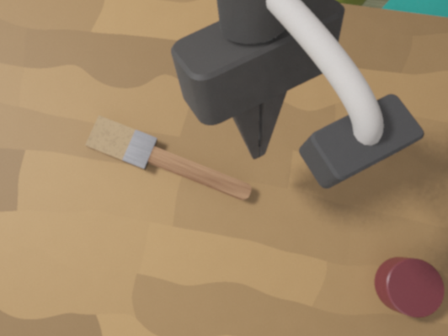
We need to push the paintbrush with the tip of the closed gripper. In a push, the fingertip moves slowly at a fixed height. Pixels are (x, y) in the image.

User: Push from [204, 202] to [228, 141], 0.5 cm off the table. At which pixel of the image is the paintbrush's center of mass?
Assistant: [157, 157]

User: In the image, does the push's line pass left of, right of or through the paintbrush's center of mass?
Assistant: Right of it

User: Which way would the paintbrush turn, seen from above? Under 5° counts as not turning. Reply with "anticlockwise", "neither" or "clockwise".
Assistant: anticlockwise
